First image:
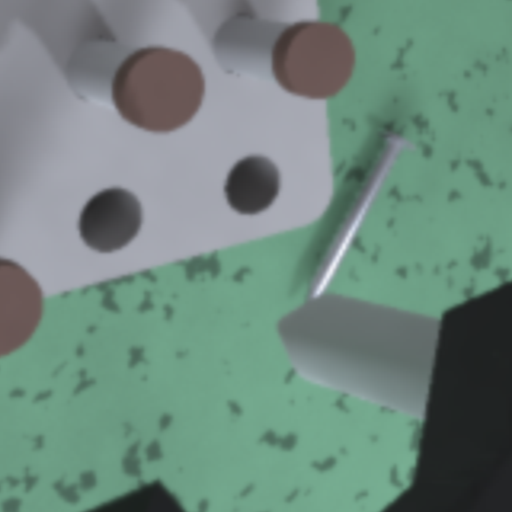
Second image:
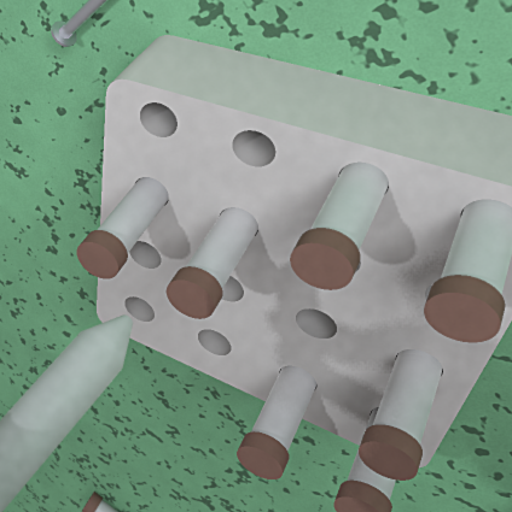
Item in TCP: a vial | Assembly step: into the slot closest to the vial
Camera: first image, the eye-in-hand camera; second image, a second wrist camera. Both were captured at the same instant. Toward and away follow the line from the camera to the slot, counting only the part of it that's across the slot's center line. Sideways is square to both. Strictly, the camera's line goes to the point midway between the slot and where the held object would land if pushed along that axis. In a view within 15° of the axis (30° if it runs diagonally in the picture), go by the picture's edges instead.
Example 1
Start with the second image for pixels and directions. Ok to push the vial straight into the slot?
No. Tilt the vial's rear end 5° right and 6° to the near side, pivoting on its leading end. Move the vial 1.5 mm right. Then guide it straight in.
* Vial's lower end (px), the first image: [285, 326]
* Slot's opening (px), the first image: [111, 219]
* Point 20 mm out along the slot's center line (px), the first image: [145, 240]
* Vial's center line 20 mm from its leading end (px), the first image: [362, 348]
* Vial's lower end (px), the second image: [127, 319]
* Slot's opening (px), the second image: [253, 148]
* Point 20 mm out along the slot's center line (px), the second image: [227, 186]
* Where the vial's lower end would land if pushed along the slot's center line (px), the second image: [249, 145]
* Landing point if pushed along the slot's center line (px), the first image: [118, 222]
